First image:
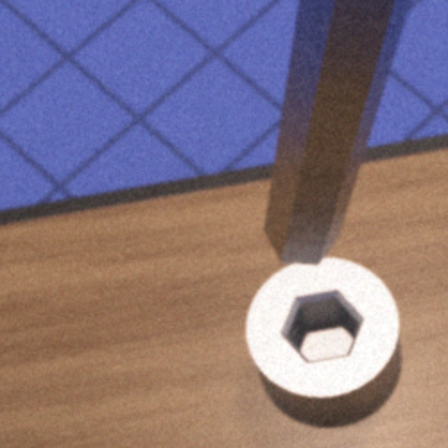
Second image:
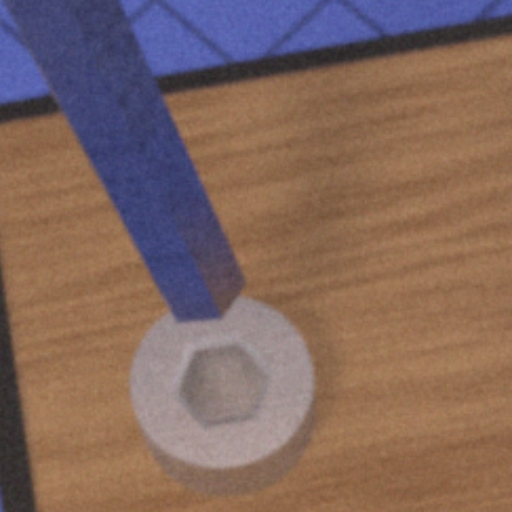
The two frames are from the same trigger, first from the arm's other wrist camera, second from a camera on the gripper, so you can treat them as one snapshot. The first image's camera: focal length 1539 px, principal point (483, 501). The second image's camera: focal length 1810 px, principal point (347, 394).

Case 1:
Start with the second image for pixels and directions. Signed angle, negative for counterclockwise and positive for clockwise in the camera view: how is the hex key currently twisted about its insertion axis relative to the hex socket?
11.1°
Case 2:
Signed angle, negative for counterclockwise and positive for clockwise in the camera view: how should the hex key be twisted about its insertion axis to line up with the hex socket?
-11.1°
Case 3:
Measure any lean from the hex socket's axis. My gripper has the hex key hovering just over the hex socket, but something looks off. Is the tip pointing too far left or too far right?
Too far right.
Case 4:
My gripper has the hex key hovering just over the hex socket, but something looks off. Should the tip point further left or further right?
Further left.
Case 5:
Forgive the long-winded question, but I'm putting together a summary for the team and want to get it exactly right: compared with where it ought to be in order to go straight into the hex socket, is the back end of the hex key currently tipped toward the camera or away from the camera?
Away
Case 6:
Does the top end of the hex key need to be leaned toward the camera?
Yes
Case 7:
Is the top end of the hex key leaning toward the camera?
No
